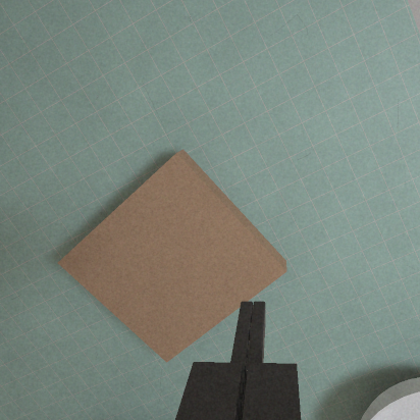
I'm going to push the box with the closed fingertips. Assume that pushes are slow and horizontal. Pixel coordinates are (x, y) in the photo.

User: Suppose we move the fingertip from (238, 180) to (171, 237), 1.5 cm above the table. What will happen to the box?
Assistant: It slides, and turns counterclockwise by about 10° (seen from above).
